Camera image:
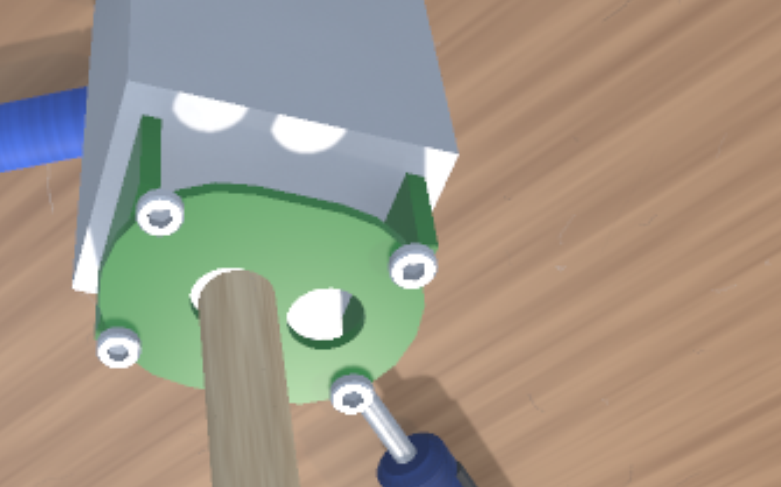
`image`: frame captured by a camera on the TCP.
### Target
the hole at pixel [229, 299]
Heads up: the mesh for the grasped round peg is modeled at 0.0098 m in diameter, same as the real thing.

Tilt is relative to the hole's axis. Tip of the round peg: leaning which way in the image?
Left

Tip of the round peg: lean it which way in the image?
Right

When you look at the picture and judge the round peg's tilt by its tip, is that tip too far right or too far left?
The tip is too far left.

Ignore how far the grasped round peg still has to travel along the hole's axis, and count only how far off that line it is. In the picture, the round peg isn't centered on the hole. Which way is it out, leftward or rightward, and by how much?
Rightward, 1.1 mm

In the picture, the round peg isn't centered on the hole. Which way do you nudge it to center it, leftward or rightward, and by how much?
Leftward, 1.1 mm

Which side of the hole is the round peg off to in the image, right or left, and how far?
Right, 1.1 mm

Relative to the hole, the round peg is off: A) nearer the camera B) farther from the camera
A

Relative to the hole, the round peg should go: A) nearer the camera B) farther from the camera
B
